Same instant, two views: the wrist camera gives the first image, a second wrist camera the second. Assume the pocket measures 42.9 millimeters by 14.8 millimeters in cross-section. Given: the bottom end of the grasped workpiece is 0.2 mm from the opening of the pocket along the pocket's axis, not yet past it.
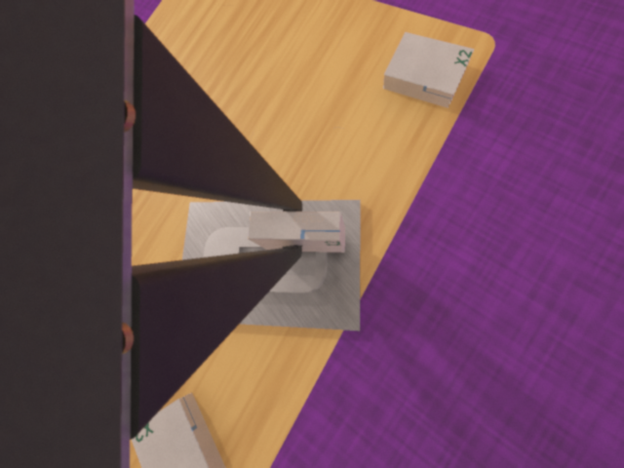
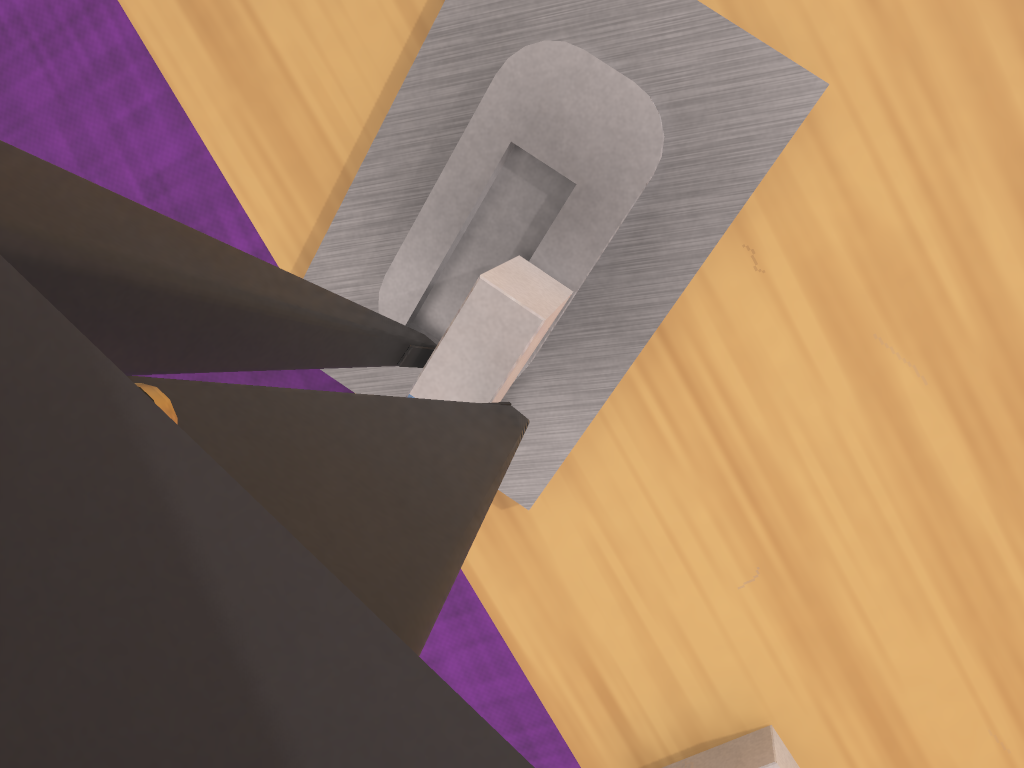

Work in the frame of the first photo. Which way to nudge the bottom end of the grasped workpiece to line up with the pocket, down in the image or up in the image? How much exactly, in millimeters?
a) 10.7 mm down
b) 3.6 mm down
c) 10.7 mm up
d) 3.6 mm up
a
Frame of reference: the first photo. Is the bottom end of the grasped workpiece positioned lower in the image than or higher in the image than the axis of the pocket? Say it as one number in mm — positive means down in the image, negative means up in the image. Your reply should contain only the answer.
-10.7
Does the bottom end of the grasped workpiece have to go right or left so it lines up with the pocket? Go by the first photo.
left
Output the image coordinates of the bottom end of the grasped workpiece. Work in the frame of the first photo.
(306, 239)
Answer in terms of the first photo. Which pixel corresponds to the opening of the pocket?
(275, 260)
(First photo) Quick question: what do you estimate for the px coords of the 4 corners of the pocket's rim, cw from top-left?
(239, 246), (316, 247), (315, 275), (236, 273)
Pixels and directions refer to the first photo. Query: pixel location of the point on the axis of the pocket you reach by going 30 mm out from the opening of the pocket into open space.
(256, 251)
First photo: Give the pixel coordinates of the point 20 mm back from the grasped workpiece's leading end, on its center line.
(298, 231)
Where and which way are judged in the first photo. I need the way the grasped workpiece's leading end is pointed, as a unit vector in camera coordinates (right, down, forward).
[0.17, 0.23, 0.96]
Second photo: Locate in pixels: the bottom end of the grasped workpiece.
(492, 356)
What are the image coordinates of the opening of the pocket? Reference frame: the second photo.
(486, 258)
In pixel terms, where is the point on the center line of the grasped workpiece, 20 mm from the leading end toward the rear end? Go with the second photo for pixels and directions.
(466, 381)
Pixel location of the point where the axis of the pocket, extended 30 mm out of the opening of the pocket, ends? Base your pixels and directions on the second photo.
(441, 278)
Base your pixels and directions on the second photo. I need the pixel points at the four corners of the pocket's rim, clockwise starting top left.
(511, 141), (576, 184), (464, 366), (404, 326)
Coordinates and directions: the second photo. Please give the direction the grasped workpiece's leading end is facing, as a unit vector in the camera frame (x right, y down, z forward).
[0.22, -0.26, 0.94]
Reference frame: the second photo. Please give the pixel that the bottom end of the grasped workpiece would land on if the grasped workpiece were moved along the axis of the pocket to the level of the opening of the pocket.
(493, 356)
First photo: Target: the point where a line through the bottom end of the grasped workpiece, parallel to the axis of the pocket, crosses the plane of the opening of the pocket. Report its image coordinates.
(306, 239)
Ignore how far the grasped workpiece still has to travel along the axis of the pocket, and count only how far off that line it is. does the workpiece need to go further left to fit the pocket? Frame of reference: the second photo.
yes
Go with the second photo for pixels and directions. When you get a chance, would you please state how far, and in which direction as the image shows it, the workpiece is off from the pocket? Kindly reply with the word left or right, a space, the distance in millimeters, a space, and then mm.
right 1.3 mm
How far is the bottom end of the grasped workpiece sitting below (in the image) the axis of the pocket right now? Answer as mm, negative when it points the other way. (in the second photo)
19.7
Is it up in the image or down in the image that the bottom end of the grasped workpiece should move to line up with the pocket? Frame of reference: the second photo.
up
